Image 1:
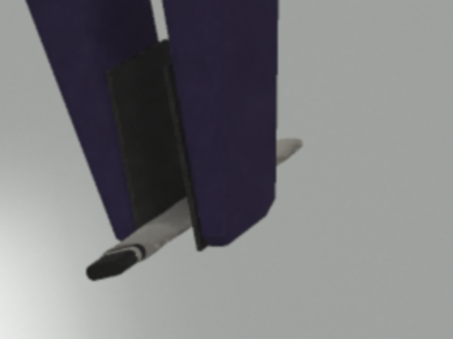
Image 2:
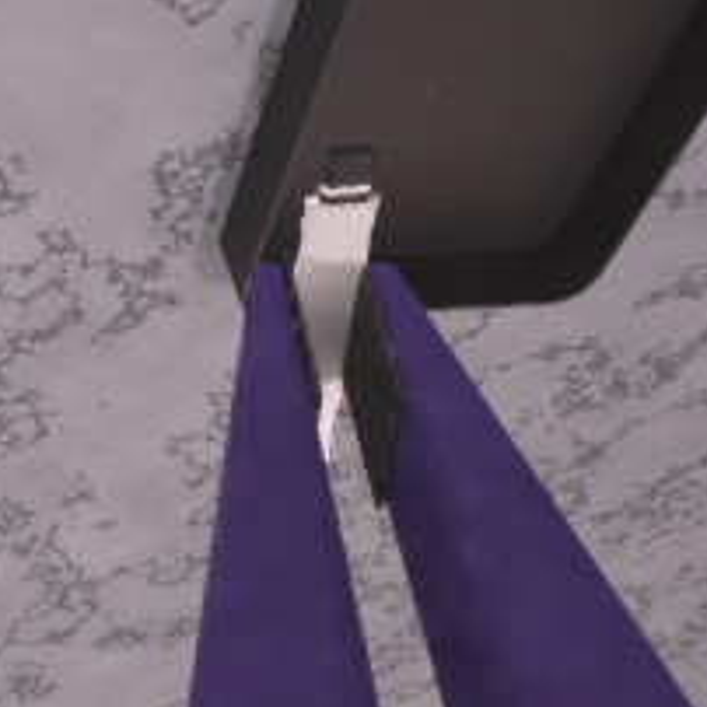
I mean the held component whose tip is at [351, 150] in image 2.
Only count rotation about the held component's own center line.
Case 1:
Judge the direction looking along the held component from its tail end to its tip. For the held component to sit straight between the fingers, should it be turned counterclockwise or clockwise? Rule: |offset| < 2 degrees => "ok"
Counterclockwise
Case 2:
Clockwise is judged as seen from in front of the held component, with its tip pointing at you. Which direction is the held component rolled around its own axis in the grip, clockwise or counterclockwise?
Counterclockwise
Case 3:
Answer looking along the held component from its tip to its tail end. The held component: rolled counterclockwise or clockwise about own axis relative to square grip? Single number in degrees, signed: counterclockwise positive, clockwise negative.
10.9
